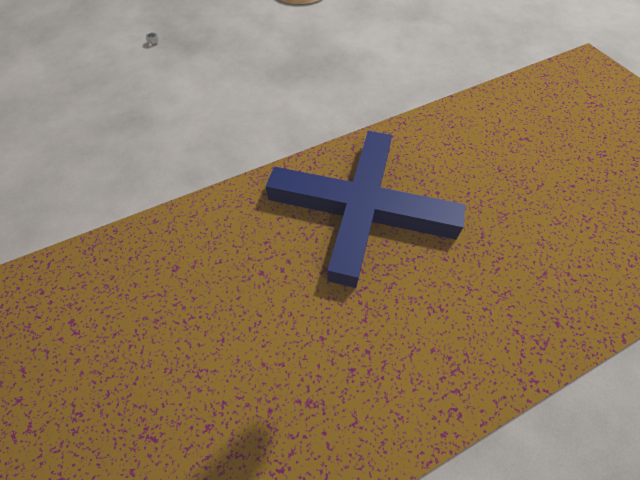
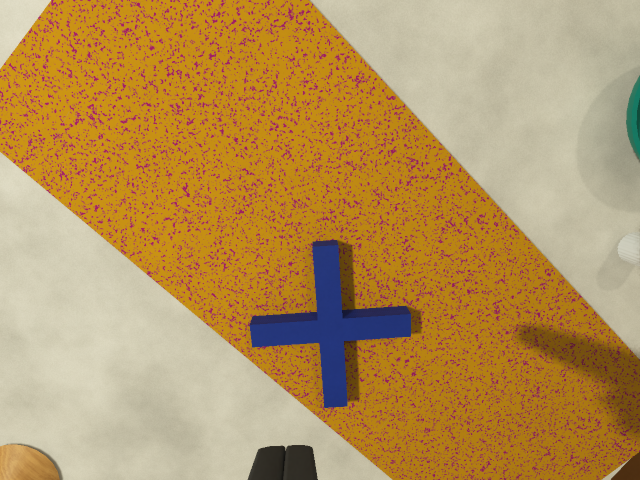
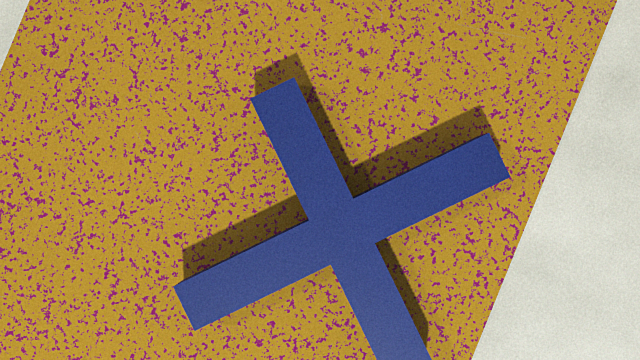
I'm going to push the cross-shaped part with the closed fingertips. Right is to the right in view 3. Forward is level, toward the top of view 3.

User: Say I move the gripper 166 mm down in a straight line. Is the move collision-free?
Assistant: Yes.
